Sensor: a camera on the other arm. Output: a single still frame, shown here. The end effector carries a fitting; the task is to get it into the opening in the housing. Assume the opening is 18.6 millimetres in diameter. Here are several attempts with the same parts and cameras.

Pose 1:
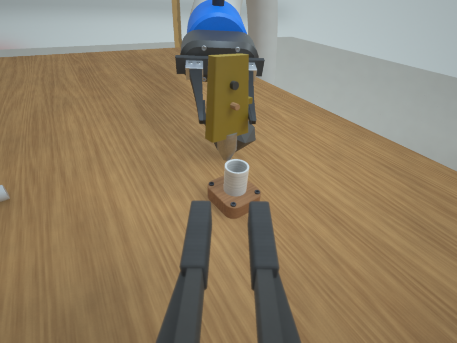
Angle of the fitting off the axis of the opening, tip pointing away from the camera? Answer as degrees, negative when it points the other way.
-6
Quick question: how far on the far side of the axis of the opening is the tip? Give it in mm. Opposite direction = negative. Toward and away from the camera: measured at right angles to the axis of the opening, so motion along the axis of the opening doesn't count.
-4.0
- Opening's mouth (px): (236, 166)

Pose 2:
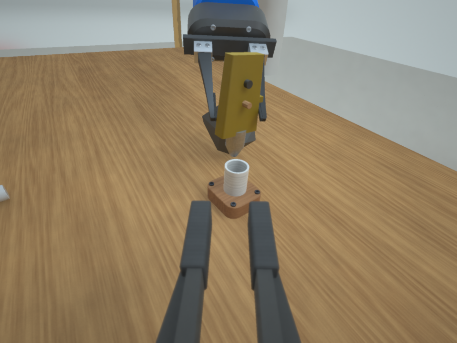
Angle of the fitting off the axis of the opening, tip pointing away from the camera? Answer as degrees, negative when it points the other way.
-4
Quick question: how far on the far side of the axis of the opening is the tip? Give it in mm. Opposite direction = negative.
1.6
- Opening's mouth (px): (236, 166)

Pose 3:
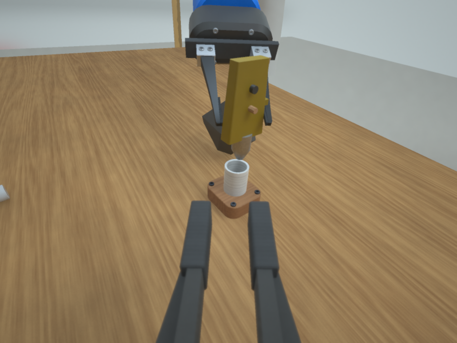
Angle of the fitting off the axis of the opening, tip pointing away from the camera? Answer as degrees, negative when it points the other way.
0
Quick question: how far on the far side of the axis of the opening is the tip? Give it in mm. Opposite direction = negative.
0.5
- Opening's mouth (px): (236, 166)

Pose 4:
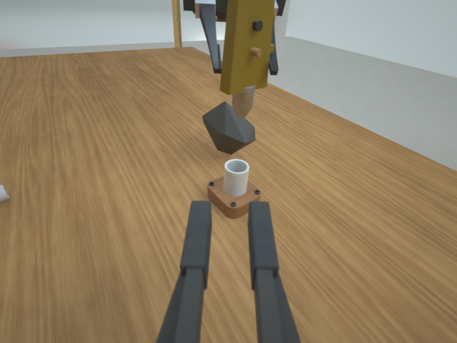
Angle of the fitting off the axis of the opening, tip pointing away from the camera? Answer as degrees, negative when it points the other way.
0
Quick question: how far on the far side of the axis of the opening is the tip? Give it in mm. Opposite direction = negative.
-0.5
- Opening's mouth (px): (236, 166)

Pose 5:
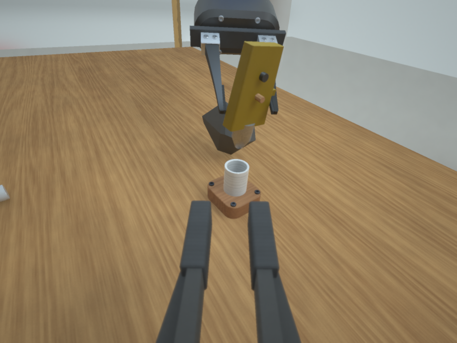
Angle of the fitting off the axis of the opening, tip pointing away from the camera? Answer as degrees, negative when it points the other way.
2
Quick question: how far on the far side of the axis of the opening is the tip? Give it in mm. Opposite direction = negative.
2.1
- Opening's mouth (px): (236, 166)
